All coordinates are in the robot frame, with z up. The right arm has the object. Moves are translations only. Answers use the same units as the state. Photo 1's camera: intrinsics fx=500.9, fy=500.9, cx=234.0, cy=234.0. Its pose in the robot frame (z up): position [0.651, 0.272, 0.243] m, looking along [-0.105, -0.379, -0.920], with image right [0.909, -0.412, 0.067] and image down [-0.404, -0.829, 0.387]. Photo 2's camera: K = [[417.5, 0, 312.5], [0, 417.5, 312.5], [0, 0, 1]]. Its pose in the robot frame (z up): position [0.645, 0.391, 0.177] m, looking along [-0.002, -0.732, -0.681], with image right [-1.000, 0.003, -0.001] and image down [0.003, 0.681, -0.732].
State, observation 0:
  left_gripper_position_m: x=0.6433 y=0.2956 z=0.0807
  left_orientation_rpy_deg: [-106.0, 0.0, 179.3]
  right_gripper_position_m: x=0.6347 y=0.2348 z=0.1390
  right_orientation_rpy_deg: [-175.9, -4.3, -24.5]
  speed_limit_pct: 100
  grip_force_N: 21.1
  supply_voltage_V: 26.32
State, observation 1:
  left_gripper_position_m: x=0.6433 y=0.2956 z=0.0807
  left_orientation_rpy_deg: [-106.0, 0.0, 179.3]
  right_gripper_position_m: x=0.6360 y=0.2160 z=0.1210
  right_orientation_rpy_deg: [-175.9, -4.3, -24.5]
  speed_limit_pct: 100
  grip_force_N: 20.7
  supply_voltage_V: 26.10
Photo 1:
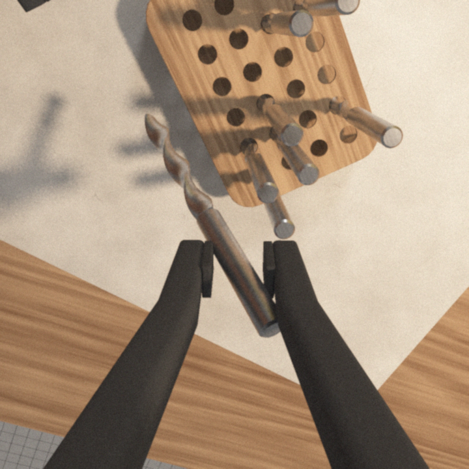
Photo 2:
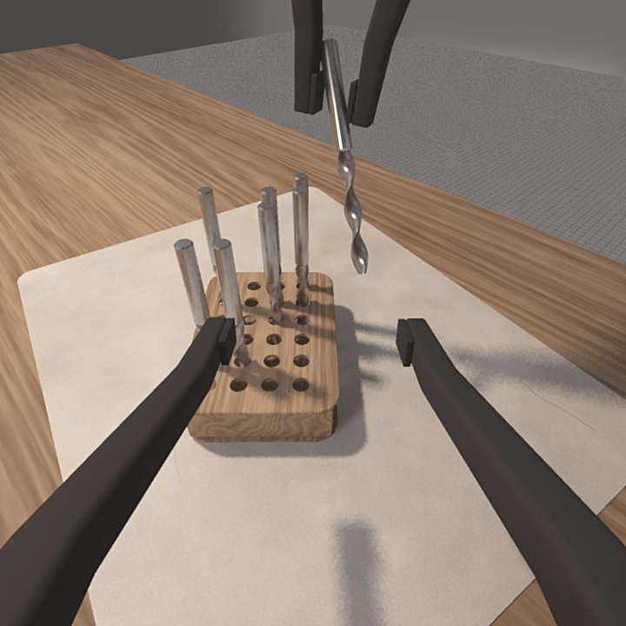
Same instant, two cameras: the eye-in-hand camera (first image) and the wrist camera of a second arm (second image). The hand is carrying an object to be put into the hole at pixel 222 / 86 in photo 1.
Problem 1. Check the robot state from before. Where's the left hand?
x=0.6433 y=0.2956 z=0.0807
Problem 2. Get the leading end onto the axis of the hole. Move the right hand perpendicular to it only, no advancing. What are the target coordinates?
x=0.6622 y=0.2105 z=0.1210
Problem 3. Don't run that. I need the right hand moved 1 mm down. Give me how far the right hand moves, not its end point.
x=0.0000 y=0.0000 z=-0.0010
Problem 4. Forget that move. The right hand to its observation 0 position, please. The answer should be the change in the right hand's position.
x=-0.0013 y=0.0188 z=0.0180
